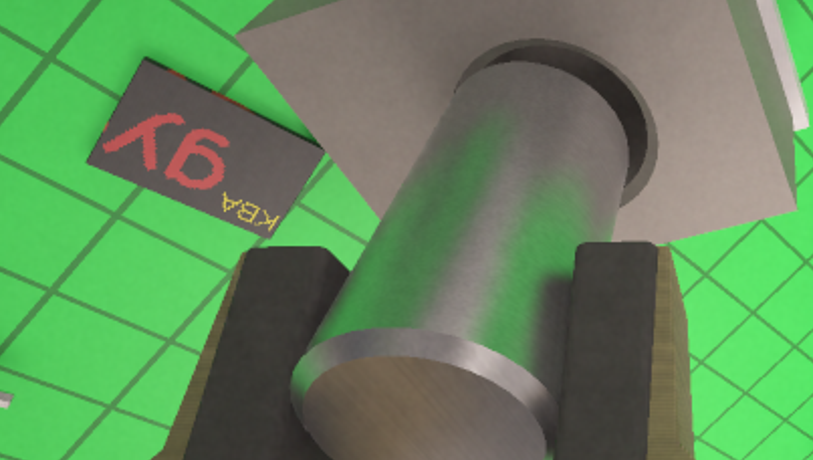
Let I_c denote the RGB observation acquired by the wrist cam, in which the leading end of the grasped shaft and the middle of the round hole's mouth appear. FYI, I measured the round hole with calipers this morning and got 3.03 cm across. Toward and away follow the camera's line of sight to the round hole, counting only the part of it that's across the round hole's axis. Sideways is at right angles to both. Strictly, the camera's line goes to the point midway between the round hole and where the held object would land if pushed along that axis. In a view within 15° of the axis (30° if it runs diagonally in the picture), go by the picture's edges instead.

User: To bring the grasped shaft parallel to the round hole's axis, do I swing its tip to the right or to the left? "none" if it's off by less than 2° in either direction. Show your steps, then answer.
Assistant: Tip at [541, 140]
50 mm back along its center line: [459, 352]
If it were straight, that would be at [458, 353]
The difference has a component of 1.1 px to the right
At about 8.73 px/mm, that's 1.1 / 8.73 = 0.1 mm
Its tail end leans asin(0.1 / 50) = 0° that way
Answer: none
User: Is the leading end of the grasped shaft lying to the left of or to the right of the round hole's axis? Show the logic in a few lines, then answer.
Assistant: Tip at [541, 140], round hole at [556, 136]
Gap along the axis ≈ 2.1 mm
Pushed straight in, it lands at [543, 133]
Its miss has a component of 13.1 px to the left
Scale that way ≈ 6.28 px/mm
Offset = 13.1 / 6.28 = 2.1 mm
Answer: Left
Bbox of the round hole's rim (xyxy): [464, 51, 646, 209]
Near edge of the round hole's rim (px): [585, 61]
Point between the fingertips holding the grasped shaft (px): [483, 288]
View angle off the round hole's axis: 33°
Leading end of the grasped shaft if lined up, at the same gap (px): [554, 143]
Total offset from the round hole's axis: 2.2 mm
